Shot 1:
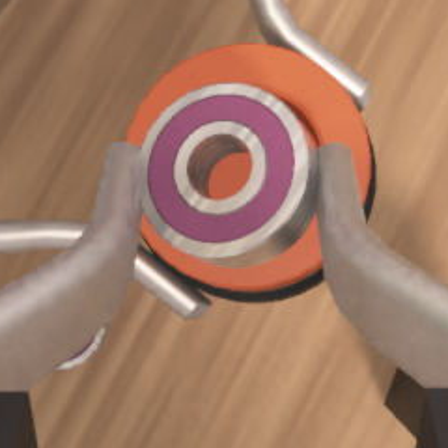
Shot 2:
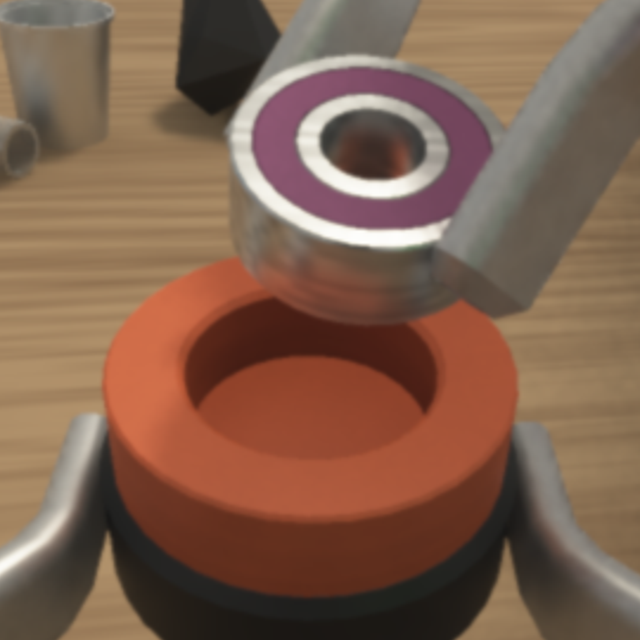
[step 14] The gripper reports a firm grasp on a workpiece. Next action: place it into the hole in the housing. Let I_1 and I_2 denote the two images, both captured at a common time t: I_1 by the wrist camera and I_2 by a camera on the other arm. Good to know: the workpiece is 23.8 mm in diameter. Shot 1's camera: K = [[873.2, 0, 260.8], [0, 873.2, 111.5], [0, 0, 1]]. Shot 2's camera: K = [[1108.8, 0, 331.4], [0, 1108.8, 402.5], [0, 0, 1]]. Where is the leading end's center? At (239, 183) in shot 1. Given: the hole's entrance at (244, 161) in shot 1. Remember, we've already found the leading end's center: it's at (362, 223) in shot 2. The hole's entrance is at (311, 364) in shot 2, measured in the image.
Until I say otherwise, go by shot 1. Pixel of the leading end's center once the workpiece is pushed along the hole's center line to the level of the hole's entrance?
(247, 197)

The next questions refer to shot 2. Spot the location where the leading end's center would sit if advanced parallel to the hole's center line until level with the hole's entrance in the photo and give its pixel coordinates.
(356, 339)

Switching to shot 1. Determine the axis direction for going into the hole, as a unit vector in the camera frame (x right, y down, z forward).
[0.07, 0.24, 0.97]

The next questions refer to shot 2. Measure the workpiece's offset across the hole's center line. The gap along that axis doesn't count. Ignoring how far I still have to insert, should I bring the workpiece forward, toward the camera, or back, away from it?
I should bring it forward.

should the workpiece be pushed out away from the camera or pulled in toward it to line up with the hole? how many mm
pulled in toward the camera, 4.0 mm

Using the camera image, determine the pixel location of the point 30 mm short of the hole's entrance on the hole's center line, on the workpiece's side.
(317, 65)

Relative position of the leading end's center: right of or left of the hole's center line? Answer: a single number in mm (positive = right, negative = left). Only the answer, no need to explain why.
+4.2

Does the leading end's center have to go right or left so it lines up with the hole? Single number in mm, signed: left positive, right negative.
+4.2

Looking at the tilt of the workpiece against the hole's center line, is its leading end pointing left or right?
Left

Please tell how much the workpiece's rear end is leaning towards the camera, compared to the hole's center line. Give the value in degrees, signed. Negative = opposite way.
+11

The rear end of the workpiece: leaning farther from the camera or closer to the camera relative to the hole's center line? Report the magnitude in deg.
11 degrees closer

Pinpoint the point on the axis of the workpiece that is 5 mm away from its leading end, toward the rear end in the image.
(367, 181)

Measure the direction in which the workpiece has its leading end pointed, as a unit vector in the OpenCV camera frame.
[-0.08, 0.59, 0.81]

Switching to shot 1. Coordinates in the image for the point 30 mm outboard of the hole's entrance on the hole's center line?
(223, 115)

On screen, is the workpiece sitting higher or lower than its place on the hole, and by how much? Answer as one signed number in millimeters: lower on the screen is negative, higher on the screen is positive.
-5.8 mm
